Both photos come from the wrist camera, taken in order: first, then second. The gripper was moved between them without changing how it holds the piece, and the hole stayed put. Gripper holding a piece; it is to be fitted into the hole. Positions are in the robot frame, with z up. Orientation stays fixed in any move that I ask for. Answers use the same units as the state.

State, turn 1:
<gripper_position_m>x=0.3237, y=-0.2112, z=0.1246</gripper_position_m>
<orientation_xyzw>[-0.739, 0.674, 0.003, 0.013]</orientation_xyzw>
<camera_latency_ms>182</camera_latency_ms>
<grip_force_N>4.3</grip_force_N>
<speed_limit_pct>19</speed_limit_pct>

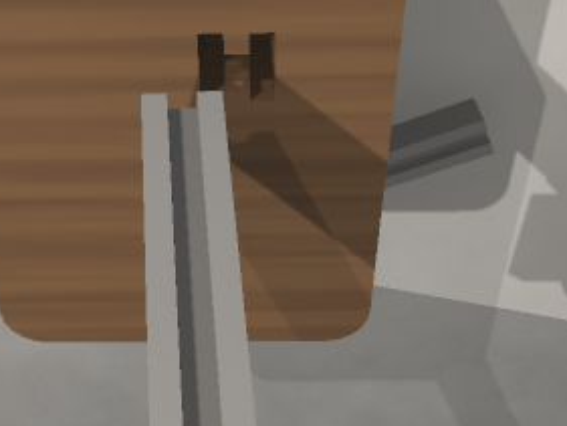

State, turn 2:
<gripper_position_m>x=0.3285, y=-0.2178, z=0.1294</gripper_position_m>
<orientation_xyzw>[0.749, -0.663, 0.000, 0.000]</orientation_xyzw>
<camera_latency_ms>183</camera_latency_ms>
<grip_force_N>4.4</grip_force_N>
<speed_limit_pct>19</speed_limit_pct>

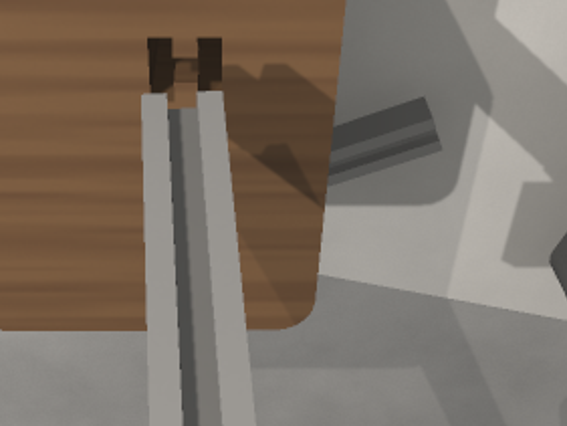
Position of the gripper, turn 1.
x=0.3237, y=-0.2112, z=0.1246
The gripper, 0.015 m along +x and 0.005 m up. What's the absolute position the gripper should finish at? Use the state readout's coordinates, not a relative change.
x=0.3435, y=-0.2178, z=0.1344
